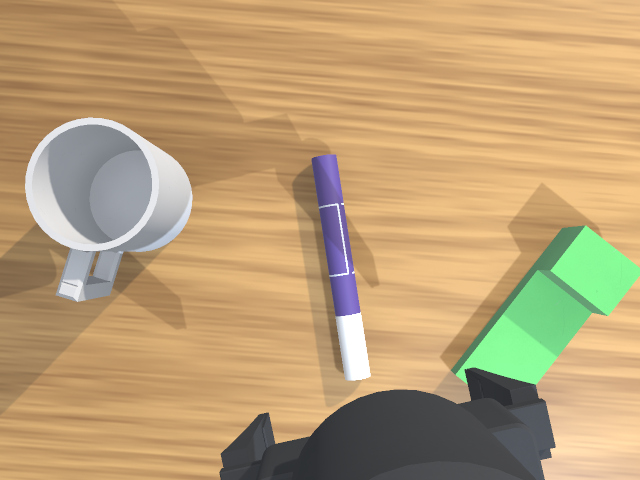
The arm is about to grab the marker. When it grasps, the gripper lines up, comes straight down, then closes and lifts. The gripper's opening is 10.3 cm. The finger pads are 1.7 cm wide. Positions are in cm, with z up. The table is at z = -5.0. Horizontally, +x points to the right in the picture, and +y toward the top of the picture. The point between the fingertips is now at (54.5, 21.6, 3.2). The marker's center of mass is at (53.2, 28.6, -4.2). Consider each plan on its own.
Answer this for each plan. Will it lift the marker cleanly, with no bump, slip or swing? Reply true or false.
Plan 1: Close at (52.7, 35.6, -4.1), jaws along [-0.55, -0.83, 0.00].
false
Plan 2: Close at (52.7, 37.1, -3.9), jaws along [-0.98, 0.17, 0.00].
false
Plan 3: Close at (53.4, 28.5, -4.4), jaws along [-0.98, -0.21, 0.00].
true
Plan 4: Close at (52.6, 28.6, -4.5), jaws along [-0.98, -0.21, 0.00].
true
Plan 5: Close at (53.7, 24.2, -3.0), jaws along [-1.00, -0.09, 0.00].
false
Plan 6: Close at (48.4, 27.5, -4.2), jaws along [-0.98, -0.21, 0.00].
false
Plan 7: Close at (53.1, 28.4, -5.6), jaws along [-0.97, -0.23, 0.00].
false
